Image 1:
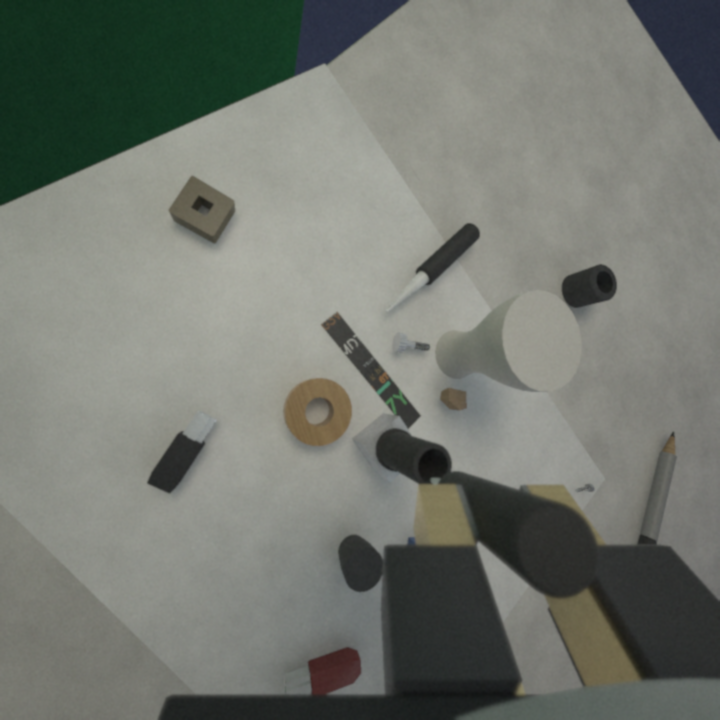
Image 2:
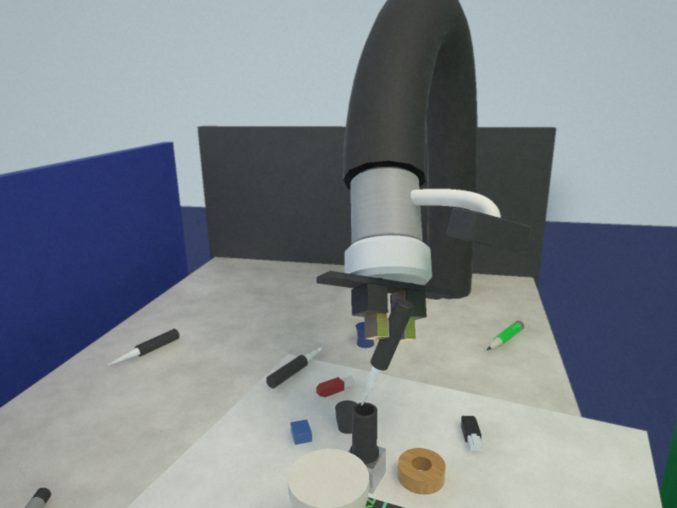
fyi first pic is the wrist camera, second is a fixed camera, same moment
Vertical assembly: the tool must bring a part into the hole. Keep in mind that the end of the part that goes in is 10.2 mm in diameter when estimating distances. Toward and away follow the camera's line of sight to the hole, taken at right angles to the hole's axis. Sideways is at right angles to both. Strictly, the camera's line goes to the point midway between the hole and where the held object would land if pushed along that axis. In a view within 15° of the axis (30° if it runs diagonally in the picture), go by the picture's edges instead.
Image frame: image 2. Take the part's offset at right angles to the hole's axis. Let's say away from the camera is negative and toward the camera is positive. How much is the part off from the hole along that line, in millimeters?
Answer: -6.2 mm
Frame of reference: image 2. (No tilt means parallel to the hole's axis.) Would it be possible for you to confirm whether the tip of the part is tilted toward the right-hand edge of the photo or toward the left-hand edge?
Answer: It is tilted toward the left-hand edge.
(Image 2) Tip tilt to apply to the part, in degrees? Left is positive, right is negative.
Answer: -20°
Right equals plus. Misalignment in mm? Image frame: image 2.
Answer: -2.6 mm
